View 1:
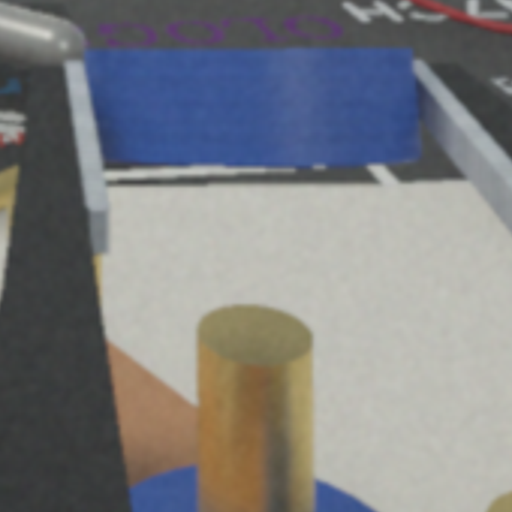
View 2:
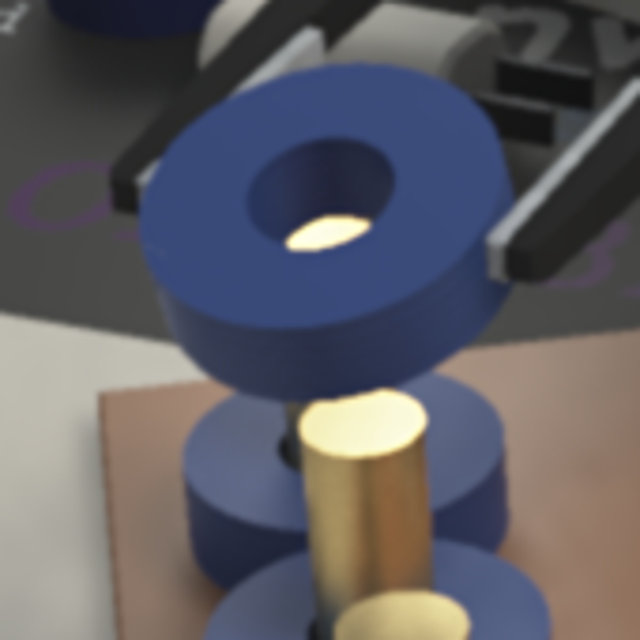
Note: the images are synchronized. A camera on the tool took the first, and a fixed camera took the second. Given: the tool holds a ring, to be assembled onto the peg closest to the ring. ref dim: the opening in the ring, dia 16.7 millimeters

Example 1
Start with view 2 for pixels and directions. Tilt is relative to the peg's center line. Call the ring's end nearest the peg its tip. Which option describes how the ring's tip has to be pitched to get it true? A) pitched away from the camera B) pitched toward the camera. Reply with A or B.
B
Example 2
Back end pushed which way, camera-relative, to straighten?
Away from the camera.
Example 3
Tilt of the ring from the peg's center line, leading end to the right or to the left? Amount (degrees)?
Right, 8.7°
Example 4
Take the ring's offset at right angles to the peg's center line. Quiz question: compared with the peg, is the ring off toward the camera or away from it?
Toward it
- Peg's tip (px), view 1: [254, 333]
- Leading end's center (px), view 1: [251, 155]
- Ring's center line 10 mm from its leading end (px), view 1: [246, 69]
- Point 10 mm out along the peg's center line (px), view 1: [254, 251]
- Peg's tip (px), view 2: [361, 422]
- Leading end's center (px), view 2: [343, 268]
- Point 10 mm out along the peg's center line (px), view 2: [356, 346]
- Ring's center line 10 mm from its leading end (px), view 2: [325, 206]
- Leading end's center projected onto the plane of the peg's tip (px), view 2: [356, 430]
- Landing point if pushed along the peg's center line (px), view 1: [251, 326]
